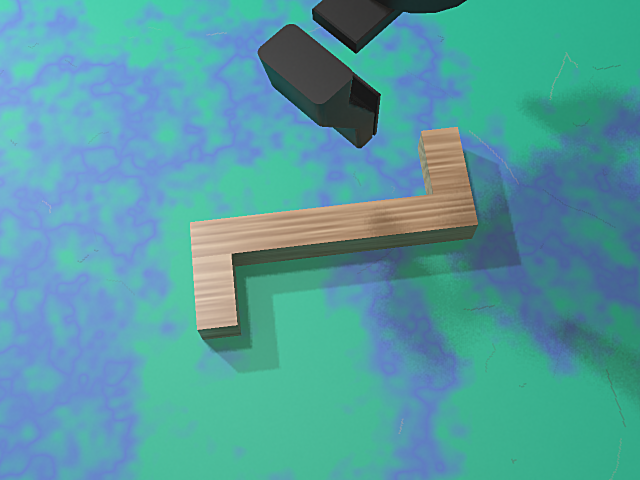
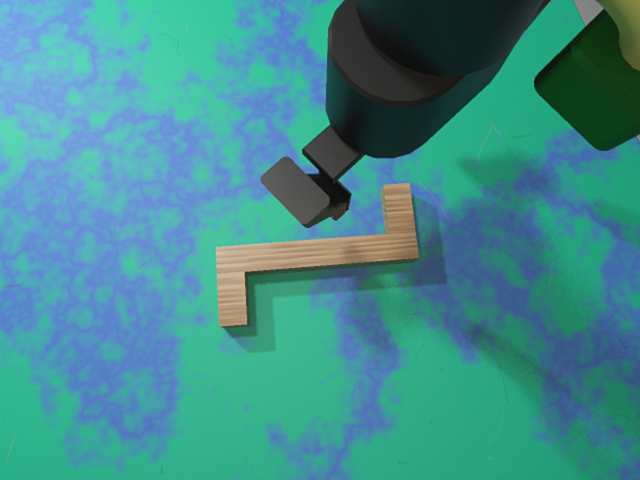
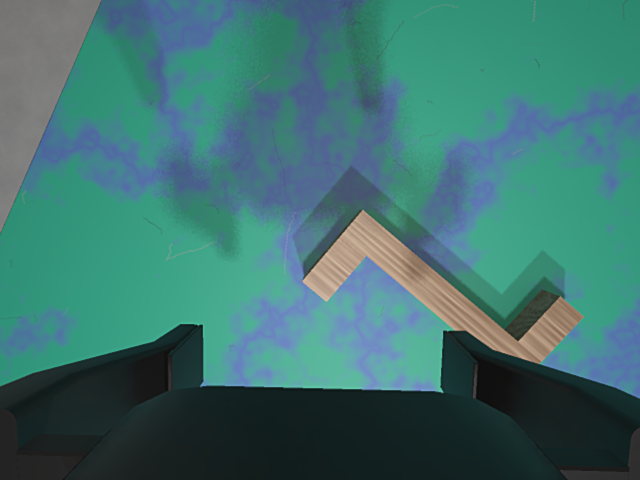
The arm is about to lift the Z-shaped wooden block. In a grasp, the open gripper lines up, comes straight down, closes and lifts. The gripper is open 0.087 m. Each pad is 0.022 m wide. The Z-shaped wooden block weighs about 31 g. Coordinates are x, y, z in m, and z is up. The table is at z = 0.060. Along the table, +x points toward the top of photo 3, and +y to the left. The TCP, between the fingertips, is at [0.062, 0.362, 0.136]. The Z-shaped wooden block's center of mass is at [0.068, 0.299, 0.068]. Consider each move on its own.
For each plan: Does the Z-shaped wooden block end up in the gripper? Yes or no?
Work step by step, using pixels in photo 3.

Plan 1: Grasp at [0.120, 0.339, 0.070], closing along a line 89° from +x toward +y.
Open fingertips: [285, 197] and [450, 200]
Their height above the table: 0.010 m
Way in: clear.
The fingers overlap it by 0.007 m from their tips.
They meet a corner or a slope.
That's too steep for friction to hold.
Answer: No

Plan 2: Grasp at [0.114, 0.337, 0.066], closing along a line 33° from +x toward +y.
Open fingertips: [326, 140] and [412, 276]
Their height above the table: 0.006 m
Way in: a finger hits the Z-shaped wooden block at [433, 270].
Answer: No

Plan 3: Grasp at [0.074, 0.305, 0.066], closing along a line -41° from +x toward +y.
Open fingertips: [373, 340] and [480, 223]
Their height above the table: 0.006 m
Way in: clear.
The fingers overlap it by 0.011 m from their tips.
Width at the pads: 0.016 m
Once gripped, the pads press on it head-on.
Weight: about 31 g
Center of mass: [438, 295], 0.009 m horizontally from the middle of where it's gripped
The pads can hold that.
Answer: Yes
